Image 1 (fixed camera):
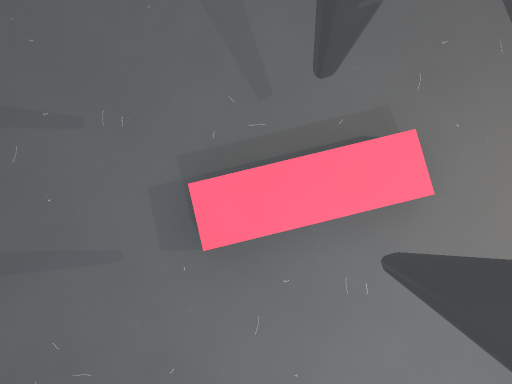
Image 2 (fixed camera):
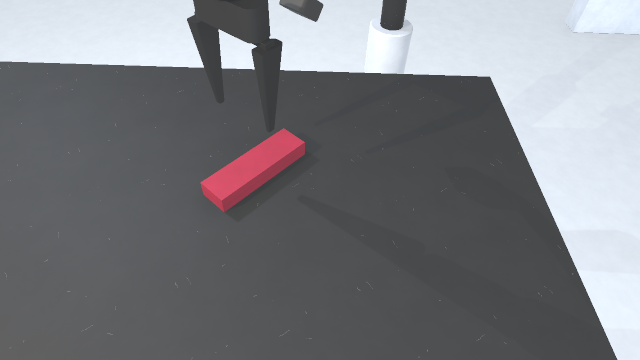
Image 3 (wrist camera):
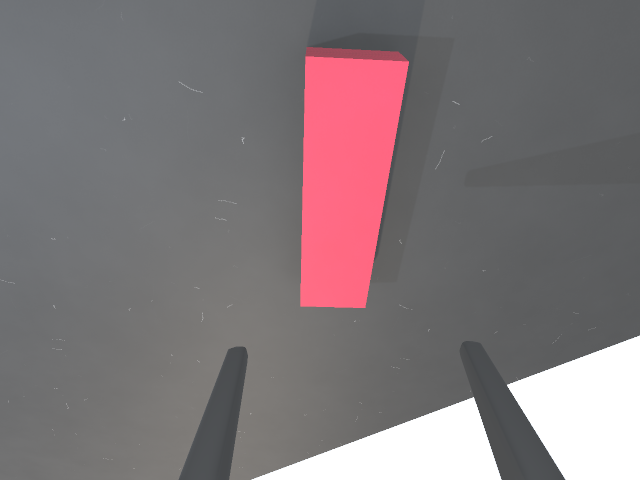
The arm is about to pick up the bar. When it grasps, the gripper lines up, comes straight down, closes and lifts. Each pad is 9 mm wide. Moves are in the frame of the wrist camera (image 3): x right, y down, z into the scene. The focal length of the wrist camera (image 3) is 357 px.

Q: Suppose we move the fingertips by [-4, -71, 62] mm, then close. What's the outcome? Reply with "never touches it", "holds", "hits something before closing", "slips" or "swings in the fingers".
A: holds

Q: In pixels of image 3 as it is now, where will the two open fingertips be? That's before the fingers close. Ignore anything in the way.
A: [263, 187] and [409, 183]

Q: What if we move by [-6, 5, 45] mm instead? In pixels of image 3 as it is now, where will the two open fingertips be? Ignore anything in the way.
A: [253, 333] and [413, 329]

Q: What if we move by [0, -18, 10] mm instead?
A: [252, 299] and [450, 294]
